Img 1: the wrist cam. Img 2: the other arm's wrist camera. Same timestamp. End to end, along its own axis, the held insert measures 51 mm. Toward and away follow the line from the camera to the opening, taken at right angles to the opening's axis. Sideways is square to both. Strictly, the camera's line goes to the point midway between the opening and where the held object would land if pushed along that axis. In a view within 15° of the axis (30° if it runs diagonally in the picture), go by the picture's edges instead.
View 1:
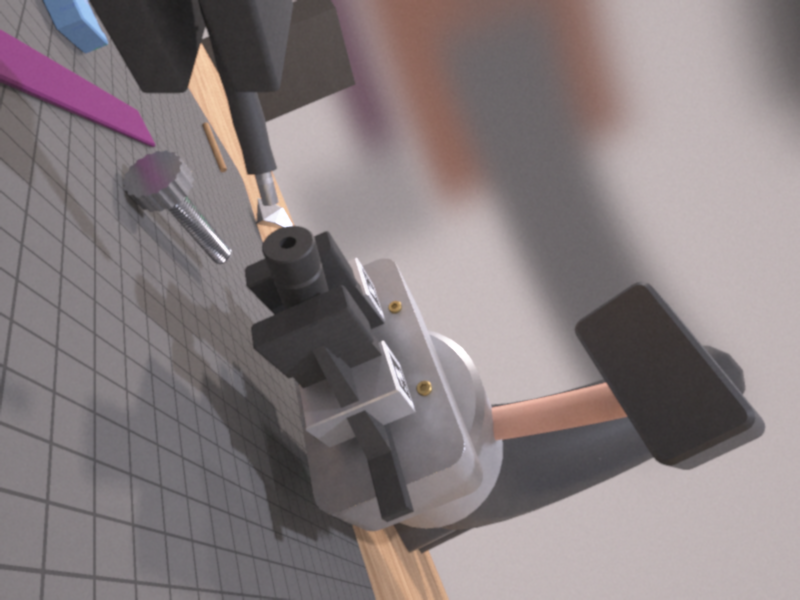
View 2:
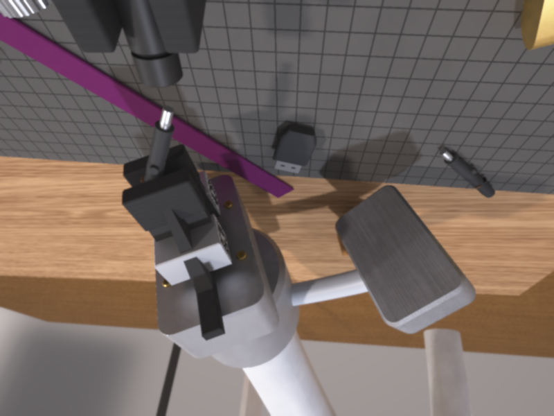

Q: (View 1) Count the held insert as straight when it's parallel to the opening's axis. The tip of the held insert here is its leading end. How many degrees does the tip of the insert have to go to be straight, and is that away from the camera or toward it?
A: 23°, away from the camera

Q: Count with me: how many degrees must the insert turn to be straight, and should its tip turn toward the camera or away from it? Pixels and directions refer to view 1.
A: 23 degrees, away from the camera.

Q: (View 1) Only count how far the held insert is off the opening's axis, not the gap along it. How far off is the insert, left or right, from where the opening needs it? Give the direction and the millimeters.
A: 1 mm left

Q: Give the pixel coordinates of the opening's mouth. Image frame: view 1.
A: [287, 242]

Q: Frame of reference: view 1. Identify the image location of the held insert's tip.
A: [270, 203]

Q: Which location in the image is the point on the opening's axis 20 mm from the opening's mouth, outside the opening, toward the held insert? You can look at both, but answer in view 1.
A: [264, 172]

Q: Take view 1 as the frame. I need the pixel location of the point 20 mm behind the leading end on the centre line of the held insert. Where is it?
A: [244, 106]

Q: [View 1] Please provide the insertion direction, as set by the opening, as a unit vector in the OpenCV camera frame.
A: [0.05, 0.62, 0.78]

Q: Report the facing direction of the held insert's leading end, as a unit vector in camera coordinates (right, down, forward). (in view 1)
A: [0.13, 0.87, 0.47]

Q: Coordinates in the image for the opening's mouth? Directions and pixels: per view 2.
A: [161, 77]

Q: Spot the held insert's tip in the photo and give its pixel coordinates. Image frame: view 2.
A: [168, 109]

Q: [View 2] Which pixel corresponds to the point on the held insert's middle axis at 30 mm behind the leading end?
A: [154, 172]

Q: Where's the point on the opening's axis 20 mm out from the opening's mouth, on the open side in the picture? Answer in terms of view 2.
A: [177, 132]

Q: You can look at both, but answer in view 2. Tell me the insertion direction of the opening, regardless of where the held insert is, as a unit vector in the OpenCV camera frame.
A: [0.01, -0.65, -0.76]

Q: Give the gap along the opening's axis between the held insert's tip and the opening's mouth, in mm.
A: 11 mm

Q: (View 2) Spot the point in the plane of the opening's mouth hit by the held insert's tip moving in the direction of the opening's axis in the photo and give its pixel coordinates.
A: [159, 75]

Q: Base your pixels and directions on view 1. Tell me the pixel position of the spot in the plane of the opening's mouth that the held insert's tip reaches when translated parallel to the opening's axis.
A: [283, 240]
